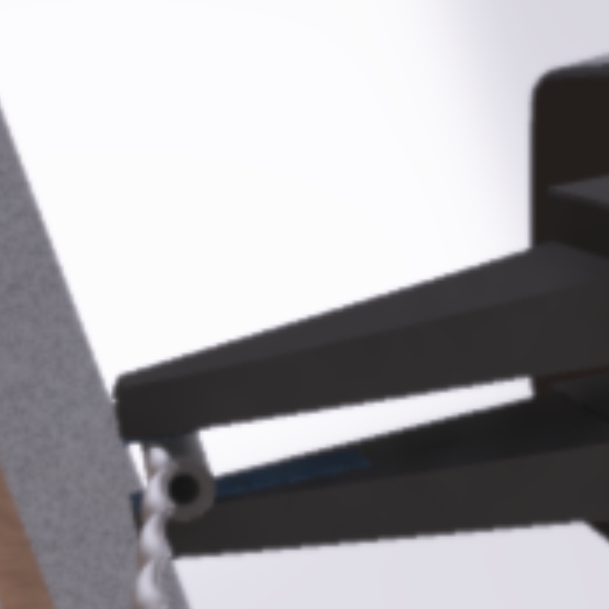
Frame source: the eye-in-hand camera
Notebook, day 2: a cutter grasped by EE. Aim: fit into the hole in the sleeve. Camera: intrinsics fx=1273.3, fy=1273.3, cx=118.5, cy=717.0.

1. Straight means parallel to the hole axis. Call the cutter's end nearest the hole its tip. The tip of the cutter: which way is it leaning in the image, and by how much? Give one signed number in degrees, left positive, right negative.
-8.2°
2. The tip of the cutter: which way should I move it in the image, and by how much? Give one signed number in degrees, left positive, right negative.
8.2°
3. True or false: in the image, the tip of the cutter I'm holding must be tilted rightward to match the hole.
False
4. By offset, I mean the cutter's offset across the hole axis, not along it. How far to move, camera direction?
5.5 mm away from the camera.
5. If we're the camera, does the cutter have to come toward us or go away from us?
away from us
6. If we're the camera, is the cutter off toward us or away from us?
toward us
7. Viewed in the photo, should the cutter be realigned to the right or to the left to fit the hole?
Right
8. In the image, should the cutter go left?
No
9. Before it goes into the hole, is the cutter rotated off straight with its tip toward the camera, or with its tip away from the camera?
It's rotated with its tip toward the camera.
